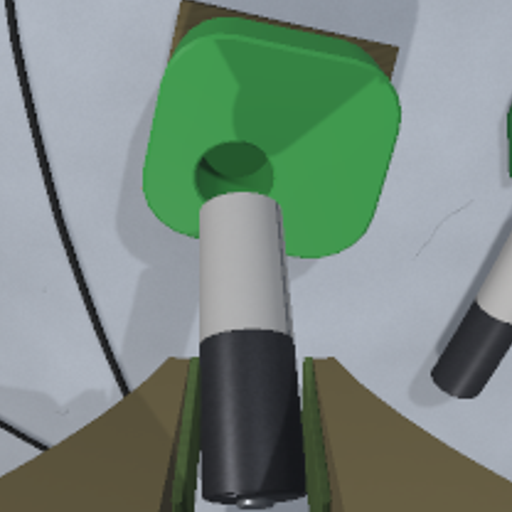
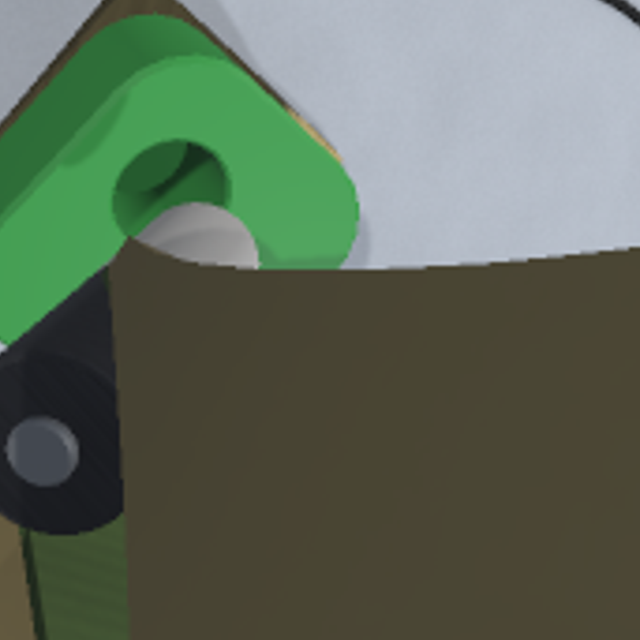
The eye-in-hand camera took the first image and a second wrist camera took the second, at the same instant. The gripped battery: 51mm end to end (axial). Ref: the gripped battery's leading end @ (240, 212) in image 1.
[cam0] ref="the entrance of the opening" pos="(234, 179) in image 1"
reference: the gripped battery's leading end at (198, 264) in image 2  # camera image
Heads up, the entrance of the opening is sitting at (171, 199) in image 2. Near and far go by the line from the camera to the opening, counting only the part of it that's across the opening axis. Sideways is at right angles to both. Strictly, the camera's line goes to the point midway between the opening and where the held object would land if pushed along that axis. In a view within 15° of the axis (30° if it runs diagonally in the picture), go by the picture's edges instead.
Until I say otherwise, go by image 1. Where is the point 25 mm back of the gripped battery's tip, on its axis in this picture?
(246, 344)
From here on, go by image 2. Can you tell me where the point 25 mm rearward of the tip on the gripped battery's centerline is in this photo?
(141, 334)
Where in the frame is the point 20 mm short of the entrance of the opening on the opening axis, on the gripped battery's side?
(219, 277)
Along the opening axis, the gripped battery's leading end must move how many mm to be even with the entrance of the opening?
14.8 mm
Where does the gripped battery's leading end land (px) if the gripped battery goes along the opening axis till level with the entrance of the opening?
(165, 207)
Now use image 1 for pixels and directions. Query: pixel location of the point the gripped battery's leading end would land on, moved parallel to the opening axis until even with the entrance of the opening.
(241, 179)
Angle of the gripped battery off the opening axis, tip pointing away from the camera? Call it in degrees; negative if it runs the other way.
-32
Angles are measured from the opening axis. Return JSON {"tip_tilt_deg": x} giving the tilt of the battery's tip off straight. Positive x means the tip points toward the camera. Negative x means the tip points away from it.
{"tip_tilt_deg": 32}
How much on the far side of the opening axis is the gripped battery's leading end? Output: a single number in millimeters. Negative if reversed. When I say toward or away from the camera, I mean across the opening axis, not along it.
0.1
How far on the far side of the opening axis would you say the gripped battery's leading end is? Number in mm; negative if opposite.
0.1
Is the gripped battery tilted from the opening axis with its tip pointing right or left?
Left
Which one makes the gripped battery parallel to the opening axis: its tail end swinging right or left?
Left
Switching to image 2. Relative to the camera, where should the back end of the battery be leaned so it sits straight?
Away from the camera
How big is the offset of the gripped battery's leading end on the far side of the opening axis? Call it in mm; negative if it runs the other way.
0.6
